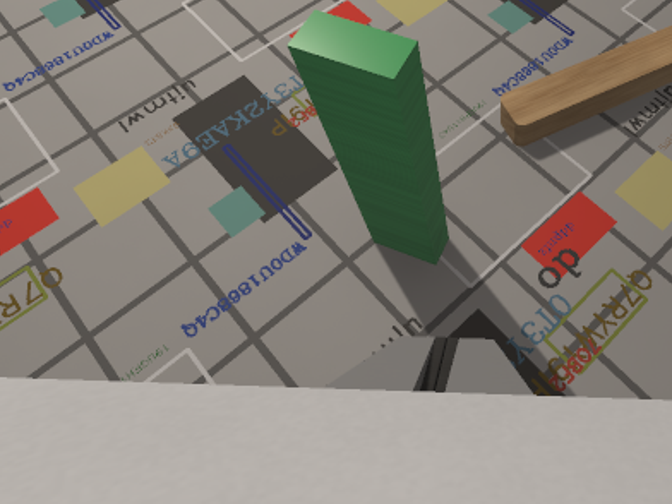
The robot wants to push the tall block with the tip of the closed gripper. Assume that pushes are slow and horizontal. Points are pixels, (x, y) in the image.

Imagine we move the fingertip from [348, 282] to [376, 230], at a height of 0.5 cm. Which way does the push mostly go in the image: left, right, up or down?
up

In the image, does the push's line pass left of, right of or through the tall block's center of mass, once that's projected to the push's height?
Left of it

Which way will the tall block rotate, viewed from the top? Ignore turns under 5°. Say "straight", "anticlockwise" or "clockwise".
clockwise
